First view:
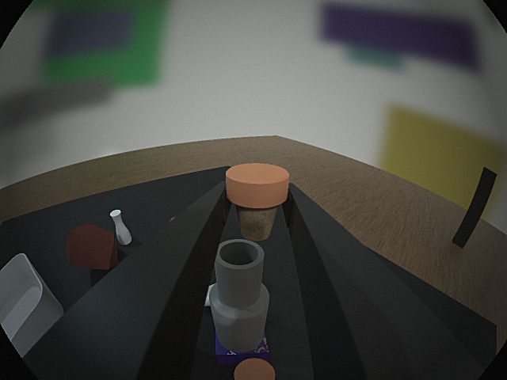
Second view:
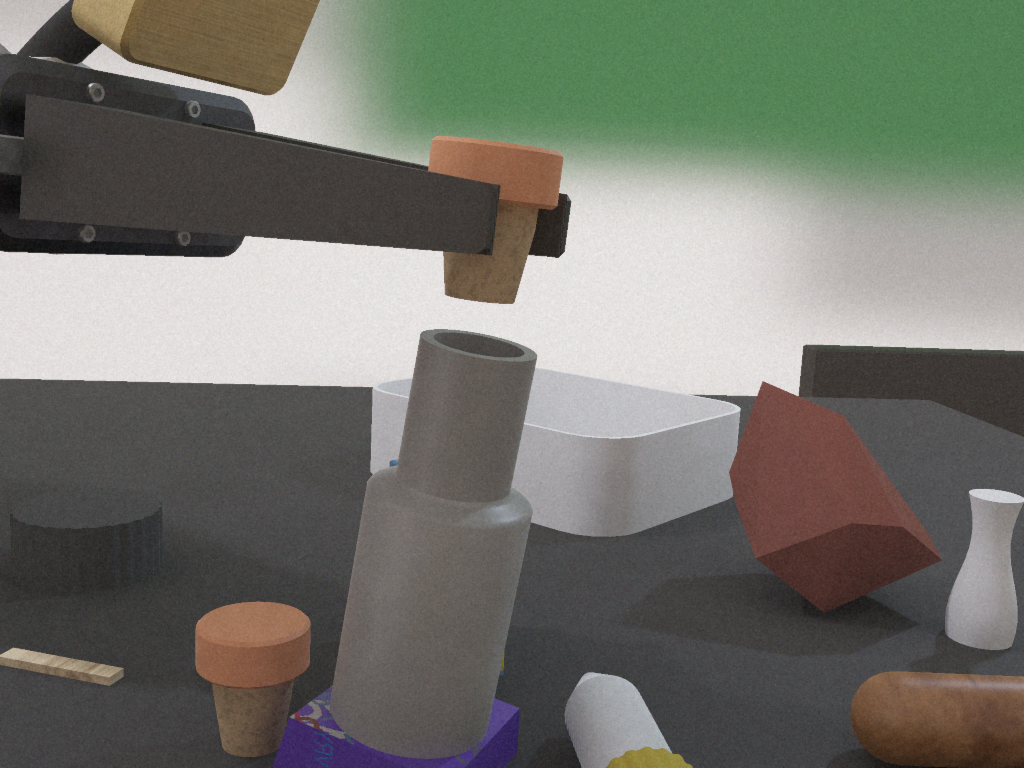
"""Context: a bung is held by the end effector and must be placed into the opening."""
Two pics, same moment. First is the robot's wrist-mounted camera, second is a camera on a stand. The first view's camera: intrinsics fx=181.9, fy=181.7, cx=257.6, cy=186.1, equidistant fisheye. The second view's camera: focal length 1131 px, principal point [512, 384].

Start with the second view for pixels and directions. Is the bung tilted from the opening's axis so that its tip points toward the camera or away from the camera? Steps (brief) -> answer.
If it were straight, the bung would be seen about 81° from end-on
It's seen about 85° from end-on
Its tail end leans 85 - 81 = 4° away from the camera, so its tip points toward the camera
Final answer: Toward
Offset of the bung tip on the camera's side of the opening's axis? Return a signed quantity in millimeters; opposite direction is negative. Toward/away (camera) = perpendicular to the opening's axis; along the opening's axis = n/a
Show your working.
The second view: tip at [479, 298], opening at [478, 344]
The first view: tip at [255, 231], opening at [238, 252]
Let g be the gap along the axis, d the offset away from the second view's camera, and s the offset to the right in the second view
s ≈ -1.9 mm
In the second view it looks 10.5 mm out along the axis: 0.98 g + 0.2 d = 10.5
In the first view it looks 9.4 mm across the axis (right is positive): -0.9 d - 0.44 s = 9.4
Solving: g = 12.7 mm, d = -9.5 mm
Final answer: 9.5
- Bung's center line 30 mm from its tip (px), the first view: [257, 180]
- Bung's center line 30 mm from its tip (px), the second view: [495, 167]
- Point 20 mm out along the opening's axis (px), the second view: [494, 263]
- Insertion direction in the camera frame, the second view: [-0.19, 0.95, 0.23]
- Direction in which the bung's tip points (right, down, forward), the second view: [-0.12, 0.98, 0.16]
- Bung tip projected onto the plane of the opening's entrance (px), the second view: [469, 351]
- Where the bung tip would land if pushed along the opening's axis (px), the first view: [254, 250]
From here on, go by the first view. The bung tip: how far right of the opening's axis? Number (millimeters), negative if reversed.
9.2
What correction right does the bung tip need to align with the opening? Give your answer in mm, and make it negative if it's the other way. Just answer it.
-9.2
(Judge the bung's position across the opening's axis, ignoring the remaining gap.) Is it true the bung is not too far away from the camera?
No
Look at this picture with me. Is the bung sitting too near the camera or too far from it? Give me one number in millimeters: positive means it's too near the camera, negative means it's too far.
-3.0 mm
